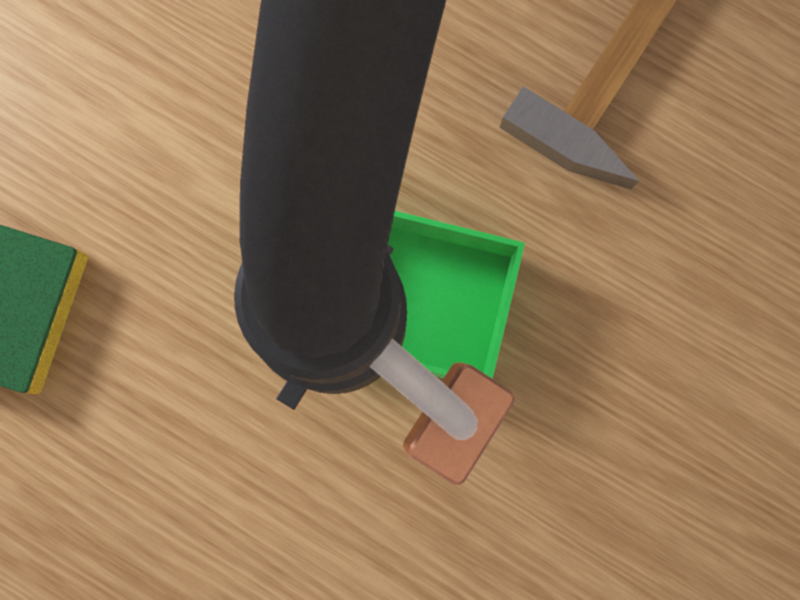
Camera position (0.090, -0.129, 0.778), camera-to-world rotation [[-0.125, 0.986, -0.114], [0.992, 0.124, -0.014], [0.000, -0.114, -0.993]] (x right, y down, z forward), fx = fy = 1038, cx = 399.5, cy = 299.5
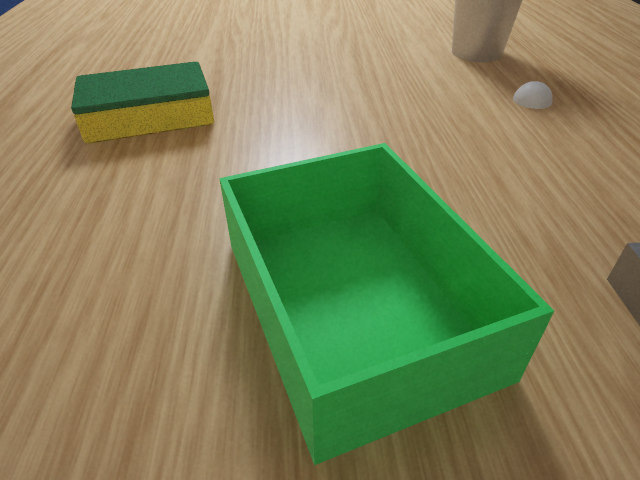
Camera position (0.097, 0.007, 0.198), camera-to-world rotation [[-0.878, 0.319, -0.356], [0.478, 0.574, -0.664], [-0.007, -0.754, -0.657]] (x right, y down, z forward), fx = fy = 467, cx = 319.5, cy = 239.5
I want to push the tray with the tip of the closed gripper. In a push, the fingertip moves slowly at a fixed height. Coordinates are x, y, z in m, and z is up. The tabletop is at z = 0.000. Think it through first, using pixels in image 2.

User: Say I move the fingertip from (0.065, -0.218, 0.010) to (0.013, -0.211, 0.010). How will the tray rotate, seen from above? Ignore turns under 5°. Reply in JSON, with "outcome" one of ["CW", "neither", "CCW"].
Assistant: Center of mass: (356, 280)
Path: (192, 244) to (274, 224)
Looking along the push, its line passes 0.072 m left of the center of mass.
Pushing on the left turns it clockwise.
Answer: {"outcome": "CW"}
